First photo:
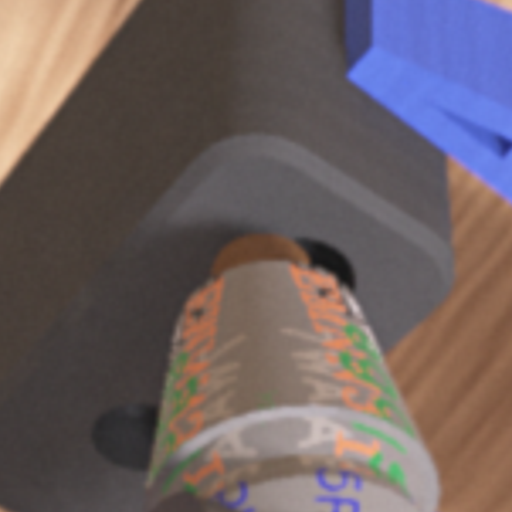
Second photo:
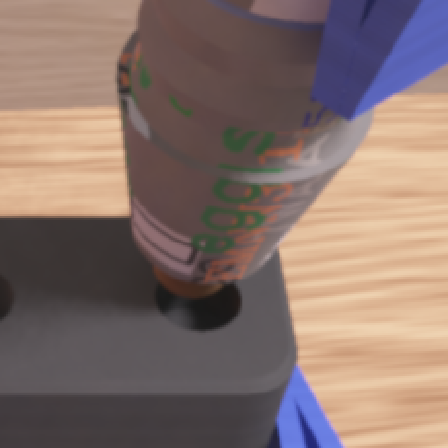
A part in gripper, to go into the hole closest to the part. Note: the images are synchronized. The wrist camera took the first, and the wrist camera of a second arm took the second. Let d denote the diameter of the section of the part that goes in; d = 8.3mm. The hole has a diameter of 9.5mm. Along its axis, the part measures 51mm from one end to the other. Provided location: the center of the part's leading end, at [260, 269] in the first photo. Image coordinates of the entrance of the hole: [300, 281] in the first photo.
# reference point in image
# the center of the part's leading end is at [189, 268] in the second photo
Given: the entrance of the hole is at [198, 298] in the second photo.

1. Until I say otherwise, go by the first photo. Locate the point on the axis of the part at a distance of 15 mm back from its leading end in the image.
[277, 402]
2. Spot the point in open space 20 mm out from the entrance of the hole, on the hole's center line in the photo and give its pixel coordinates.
[300, 458]
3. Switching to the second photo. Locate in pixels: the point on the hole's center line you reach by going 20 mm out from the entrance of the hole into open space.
[227, 153]
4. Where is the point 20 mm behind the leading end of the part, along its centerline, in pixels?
[230, 135]
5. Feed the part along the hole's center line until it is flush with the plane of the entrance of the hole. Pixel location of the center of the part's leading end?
[189, 272]
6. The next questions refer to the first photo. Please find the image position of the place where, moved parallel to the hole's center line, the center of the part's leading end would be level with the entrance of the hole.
[260, 265]
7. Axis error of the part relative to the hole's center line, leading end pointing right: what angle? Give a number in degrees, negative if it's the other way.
-6
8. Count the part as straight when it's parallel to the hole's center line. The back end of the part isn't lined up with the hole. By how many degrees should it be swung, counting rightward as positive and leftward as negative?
-6°
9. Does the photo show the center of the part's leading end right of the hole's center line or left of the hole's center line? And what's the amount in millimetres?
3.4 mm left
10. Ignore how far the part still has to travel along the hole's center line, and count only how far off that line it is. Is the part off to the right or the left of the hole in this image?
The left
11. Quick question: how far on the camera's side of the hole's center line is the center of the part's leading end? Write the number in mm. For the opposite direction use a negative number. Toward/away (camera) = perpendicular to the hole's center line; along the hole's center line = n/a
1.7
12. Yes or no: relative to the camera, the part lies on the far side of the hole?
No
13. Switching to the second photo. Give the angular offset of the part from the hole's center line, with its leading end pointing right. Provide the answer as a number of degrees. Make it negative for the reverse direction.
-4
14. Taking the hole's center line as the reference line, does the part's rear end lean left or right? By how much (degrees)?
4 degrees right
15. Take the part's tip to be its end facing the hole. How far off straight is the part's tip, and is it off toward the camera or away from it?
5°, away from the camera
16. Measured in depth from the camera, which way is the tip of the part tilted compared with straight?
Away from the camera
